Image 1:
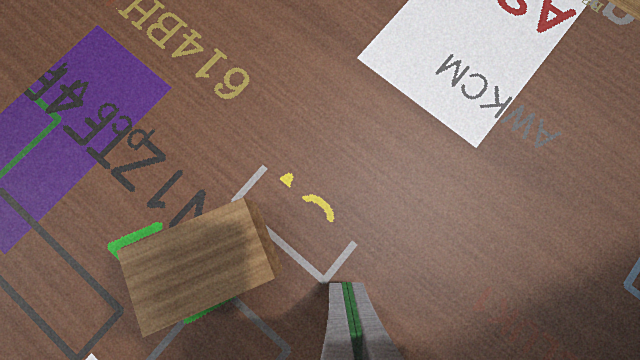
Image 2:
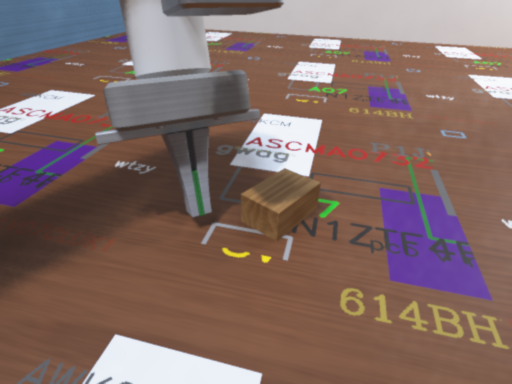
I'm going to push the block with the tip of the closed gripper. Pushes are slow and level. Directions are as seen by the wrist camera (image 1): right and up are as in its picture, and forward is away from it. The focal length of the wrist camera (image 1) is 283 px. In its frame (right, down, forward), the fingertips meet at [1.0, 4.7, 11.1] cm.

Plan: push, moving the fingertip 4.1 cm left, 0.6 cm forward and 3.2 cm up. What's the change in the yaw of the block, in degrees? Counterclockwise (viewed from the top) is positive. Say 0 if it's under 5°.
31

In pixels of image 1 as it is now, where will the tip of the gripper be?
[245, 216]

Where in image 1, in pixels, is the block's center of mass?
[207, 260]

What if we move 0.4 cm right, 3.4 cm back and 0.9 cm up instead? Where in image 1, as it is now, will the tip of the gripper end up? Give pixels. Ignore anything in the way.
[372, 321]
